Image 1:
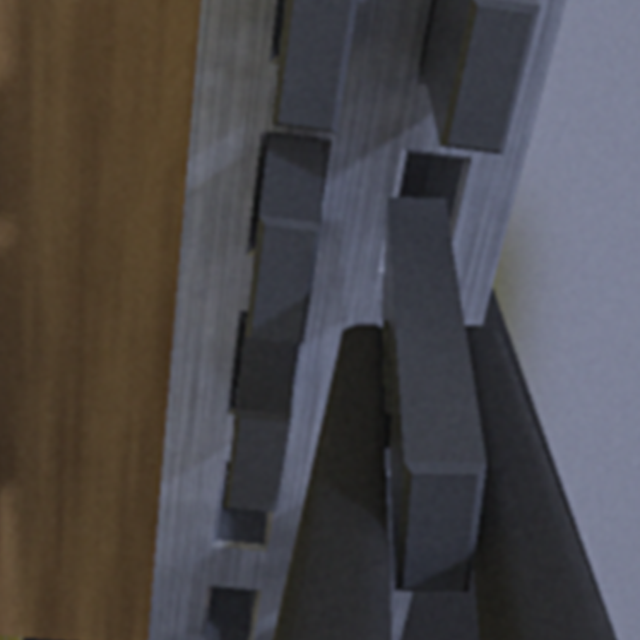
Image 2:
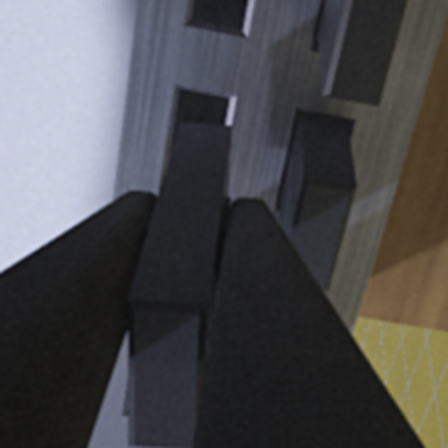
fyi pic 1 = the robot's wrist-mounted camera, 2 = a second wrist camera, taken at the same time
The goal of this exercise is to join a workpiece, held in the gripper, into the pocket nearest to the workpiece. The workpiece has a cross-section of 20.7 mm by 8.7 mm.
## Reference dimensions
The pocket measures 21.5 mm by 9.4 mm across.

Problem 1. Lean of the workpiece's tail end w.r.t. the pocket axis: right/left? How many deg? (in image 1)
Left, 1°
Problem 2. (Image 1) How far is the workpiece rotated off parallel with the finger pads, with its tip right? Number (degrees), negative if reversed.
0
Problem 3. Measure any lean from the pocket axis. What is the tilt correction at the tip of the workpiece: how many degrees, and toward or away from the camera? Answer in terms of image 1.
2° away from the camera
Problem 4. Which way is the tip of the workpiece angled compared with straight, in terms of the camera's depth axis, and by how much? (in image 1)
Toward the camera, 2°
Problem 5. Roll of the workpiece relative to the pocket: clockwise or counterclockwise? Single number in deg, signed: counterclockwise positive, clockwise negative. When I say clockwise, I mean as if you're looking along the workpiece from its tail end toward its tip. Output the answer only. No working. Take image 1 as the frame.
7
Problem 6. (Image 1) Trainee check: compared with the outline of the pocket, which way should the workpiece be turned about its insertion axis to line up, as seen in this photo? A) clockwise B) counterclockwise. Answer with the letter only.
A
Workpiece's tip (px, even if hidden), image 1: (412, 252)
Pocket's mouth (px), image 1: (423, 216)
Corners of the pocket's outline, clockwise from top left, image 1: (407, 154), (465, 161), (439, 273), (384, 267)
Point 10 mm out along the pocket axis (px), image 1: (428, 247)
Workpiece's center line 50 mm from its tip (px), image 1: (435, 495)
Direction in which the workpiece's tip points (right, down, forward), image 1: [0.00, -0.54, 0.84]
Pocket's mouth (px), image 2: (196, 147)
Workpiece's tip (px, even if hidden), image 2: (204, 177)
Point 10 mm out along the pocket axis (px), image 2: (190, 171)
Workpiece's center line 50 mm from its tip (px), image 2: (171, 351)
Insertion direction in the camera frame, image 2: [-0.01, -0.44, 0.90]
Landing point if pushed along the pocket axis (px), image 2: (210, 148)
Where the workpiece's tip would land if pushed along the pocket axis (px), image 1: (407, 215)
